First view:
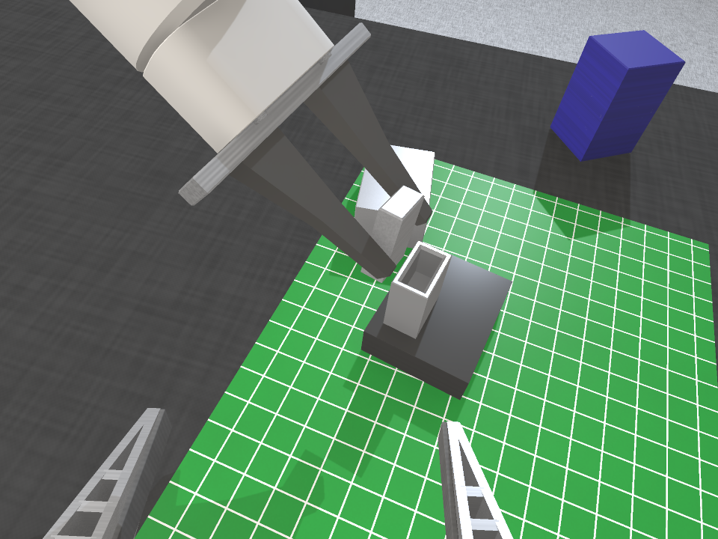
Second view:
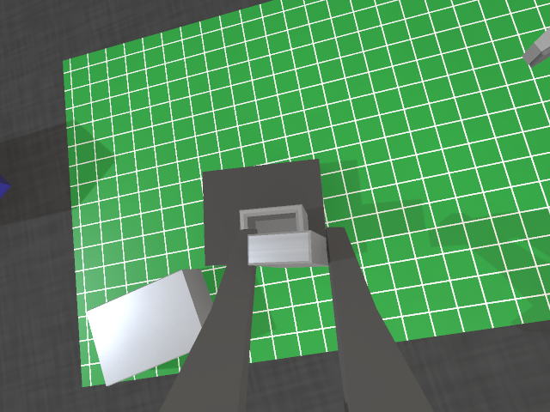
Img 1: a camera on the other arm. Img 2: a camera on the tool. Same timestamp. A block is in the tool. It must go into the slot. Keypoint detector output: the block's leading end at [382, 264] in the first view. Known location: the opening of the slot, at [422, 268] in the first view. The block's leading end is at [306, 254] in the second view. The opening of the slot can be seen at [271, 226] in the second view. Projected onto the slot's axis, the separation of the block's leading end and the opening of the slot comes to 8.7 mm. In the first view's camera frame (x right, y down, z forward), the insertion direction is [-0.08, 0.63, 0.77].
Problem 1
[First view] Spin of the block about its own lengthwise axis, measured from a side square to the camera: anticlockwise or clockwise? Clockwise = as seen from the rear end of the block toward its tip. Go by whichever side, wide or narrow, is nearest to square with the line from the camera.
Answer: clockwise

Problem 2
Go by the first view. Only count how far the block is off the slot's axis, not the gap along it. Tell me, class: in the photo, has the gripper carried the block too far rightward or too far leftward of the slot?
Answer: It has carried it too far leftward.

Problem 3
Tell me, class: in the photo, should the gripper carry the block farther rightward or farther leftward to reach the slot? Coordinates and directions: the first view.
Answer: It should carry it farther rightward.

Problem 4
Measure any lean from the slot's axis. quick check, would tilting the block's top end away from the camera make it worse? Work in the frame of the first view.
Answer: yes

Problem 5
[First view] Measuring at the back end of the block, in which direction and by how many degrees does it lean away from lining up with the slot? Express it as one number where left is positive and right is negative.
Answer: -5.6°

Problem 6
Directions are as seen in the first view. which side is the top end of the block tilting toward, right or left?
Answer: right

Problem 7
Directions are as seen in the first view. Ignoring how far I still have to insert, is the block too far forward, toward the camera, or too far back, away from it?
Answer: It's too far forward.
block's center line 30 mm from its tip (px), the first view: [402, 202]
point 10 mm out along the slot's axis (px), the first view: [427, 252]
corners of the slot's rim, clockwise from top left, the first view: [421, 247], [443, 256], [423, 290], [401, 279]
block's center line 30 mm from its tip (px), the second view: [278, 248]
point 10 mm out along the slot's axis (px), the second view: [266, 223]
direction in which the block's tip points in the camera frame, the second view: [0.35, 0.19, 0.92]
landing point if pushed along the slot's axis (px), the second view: [308, 255]
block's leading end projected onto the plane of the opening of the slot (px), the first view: [380, 278]

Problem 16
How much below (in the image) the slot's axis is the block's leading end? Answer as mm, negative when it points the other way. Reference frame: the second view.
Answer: +11.5

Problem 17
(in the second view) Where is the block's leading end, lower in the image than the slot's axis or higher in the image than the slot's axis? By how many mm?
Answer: lower, 11.5 mm
